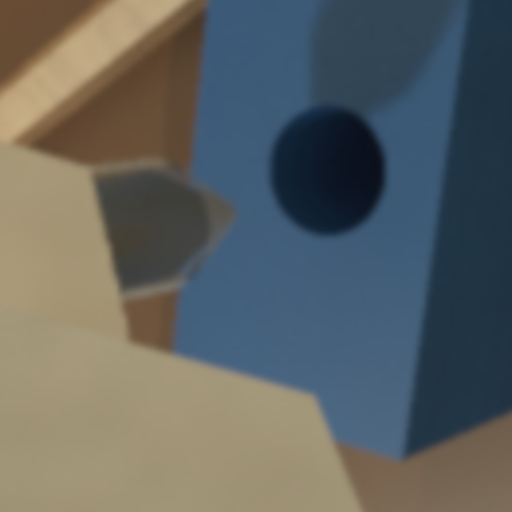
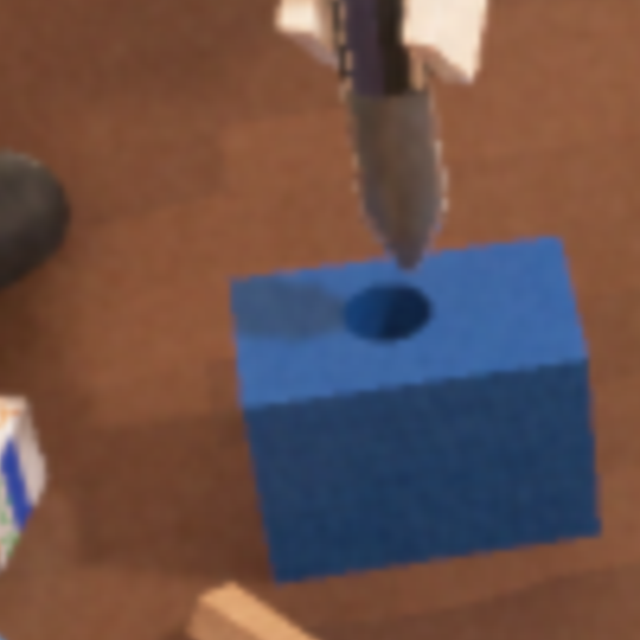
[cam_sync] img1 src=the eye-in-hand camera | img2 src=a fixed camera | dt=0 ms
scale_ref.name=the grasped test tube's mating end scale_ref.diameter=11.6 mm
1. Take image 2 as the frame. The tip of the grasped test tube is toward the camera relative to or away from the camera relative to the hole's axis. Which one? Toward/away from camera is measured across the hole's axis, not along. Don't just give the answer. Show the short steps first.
Image 2: leading end at (410, 267), hole at (387, 312)
Image 1: leading end at (222, 214), hole at (326, 171)
Let g be the gap along the axis, d the offset away from image 2's camera, and s the offset to the right in image 2
s ≈ 3.9 mm
In image 2 it looks 5.6 mm out along the axis: 0.75 g + 0.66 d = 5.6
In image 1 it looks 9.6 mm out along the axis: 0.5 g - 0.83 d + 0.25 s = 9.6
Solving: g = 10.9 mm, d = -3.9 mm
Answer: toward
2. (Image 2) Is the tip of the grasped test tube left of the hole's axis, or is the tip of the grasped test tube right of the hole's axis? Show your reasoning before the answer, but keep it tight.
Leading end at (410, 267), hole at (387, 312)
Gap along the axis ≈ 10.8 mm
Pushed straight in, it lands at (418, 327)
Its miss has a component of 28.8 px right
Scale that way ≈ 7.33 px/mm
Offset = 28.8 / 7.33 = 3.9 mm
Answer: right
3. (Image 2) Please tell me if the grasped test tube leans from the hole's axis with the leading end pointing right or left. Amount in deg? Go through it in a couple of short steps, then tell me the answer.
Leading end at (410, 267)
30 mm back along its center line: (388, 91)
If it were straight, that would be at (388, 91)
The difference has a component of 0.1 px right
At about 7.88 px/mm, that's 0.1 / 7.88 = 0.0 mm
Its tail end leans asin(0.0 / 30) = 0° that way
Answer: 0 degrees
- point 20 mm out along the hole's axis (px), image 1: (203, 187)
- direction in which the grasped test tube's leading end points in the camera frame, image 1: [0.70, -0.15, 0.70]
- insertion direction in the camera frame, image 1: [0.70, -0.14, 0.70]
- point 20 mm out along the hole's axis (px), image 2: (372, 201)
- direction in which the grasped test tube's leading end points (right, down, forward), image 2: [-0.03, 0.73, 0.68]
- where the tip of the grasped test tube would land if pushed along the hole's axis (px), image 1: (285, 204)
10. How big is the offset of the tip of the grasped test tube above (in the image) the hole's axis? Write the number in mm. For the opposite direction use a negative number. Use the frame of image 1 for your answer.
-2.6
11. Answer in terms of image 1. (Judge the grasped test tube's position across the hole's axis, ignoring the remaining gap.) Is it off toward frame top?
No
